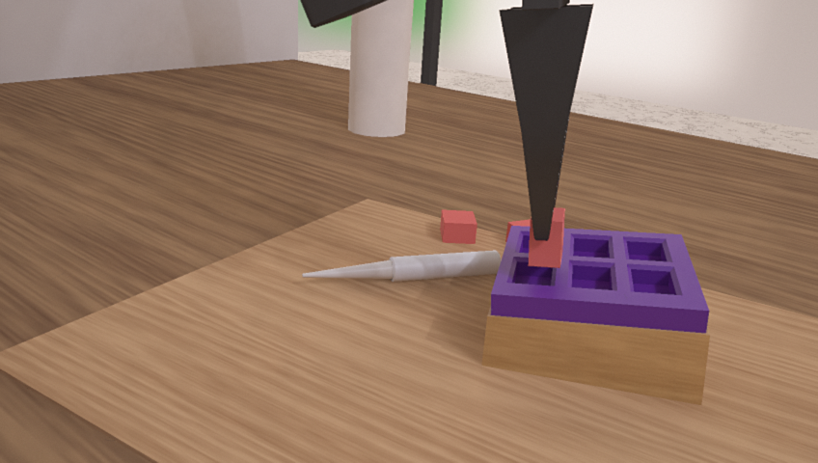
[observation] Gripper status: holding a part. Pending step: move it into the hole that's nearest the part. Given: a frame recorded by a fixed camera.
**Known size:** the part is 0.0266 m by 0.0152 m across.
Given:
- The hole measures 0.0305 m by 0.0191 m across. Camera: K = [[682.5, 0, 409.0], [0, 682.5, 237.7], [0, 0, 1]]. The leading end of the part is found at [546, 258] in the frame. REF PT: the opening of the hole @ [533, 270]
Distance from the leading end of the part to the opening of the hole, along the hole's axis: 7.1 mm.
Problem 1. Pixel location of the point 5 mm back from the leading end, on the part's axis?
[546, 249]
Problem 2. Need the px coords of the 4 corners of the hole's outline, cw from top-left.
[516, 258], [553, 260], [550, 284], [511, 281]
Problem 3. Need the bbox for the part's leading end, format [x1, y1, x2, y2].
[528, 249, 562, 268]
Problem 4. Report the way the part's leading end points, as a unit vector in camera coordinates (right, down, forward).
[0.01, 0.96, 0.29]
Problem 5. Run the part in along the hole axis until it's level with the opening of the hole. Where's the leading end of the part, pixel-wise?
[545, 271]
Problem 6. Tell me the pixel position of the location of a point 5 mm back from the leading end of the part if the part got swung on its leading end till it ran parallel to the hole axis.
[546, 249]
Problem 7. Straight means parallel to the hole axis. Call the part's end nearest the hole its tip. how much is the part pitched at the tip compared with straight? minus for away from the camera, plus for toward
+4°
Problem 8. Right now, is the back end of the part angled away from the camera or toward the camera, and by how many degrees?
Away from the camera, 4 degrees
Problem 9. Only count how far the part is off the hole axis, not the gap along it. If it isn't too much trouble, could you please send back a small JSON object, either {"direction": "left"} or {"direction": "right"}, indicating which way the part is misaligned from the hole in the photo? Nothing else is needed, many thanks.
{"direction": "right"}
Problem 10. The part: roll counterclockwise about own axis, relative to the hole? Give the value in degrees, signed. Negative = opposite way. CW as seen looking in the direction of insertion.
-1
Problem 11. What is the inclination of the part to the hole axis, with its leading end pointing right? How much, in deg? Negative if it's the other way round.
0
